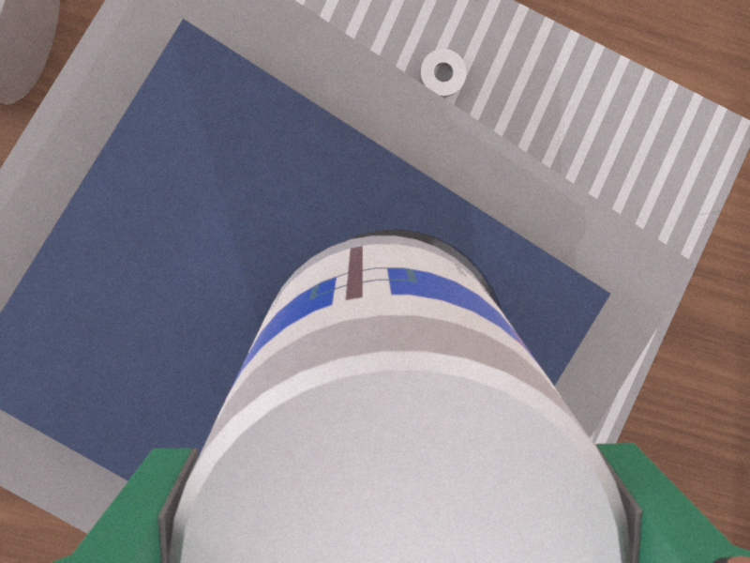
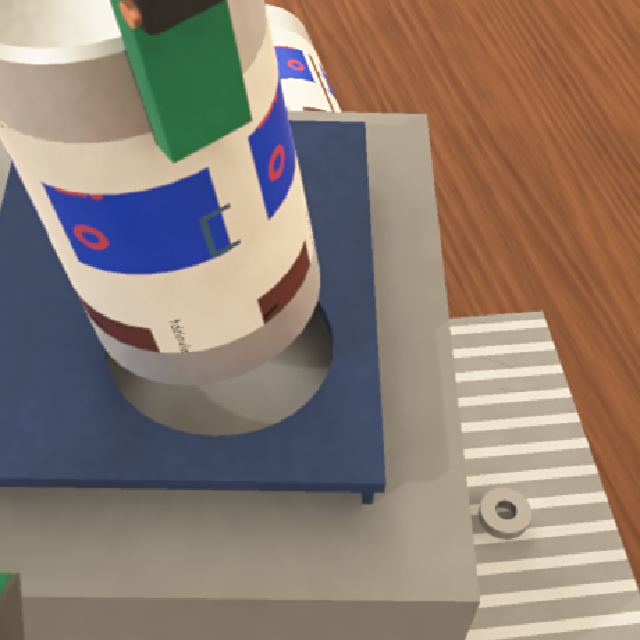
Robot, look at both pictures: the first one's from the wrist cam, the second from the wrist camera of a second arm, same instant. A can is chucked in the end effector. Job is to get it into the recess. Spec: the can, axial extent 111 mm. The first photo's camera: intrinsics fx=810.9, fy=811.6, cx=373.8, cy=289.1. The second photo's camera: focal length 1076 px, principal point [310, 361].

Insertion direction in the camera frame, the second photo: [-0.04, 0.60, 0.80]
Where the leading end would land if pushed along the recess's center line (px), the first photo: [376, 346]
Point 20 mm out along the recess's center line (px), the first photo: [404, 353]

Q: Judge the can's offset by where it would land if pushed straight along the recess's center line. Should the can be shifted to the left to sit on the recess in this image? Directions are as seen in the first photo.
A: No
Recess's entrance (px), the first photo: [394, 344]
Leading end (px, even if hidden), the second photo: [207, 295]
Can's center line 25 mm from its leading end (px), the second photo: [187, 235]
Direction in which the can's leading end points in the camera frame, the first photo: [-0.01, -0.21, 0.98]
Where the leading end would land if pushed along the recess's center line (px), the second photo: [209, 329]

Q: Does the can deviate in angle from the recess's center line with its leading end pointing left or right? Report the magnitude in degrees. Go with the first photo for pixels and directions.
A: 5 degrees right

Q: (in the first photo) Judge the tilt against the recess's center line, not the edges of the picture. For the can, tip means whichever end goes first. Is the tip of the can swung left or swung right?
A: It's swung right.

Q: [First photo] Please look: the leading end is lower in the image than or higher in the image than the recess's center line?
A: Lower

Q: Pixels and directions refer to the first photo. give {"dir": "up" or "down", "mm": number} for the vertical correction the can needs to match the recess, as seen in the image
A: {"dir": "up", "mm": 0.7}
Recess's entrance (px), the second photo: [220, 340]
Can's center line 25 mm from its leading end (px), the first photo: [385, 383]

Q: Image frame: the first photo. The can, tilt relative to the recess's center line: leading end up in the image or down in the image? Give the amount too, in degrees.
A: 9 degrees up

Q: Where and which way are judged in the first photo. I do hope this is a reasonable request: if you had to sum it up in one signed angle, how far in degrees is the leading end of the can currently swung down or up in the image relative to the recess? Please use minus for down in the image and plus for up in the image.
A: +9°
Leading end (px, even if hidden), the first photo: [382, 353]
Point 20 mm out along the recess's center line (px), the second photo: [218, 296]

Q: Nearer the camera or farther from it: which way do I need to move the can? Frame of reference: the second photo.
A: Nearer the camera.

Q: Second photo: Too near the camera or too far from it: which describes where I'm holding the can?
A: Too far from it.
